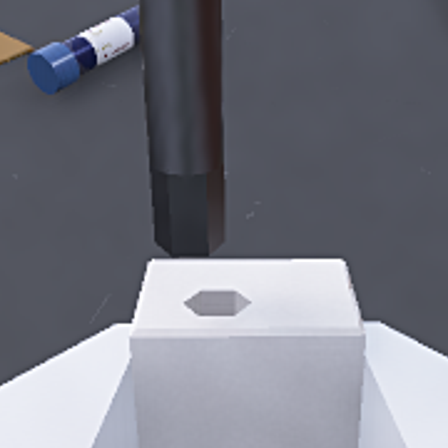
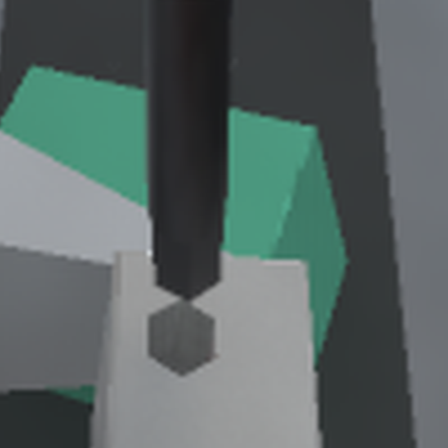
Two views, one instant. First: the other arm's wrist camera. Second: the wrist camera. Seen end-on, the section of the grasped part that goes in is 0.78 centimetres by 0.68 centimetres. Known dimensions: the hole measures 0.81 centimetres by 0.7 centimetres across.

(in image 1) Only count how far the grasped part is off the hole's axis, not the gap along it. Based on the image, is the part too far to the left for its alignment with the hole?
Yes
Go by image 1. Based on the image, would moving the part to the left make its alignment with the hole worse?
Yes
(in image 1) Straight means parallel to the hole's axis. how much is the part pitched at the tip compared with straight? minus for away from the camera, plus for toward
-6°
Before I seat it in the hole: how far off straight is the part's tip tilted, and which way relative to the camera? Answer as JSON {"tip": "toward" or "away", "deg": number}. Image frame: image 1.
{"tip": "away", "deg": 6}
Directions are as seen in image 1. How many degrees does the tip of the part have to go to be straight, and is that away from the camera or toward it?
6°, toward the camera
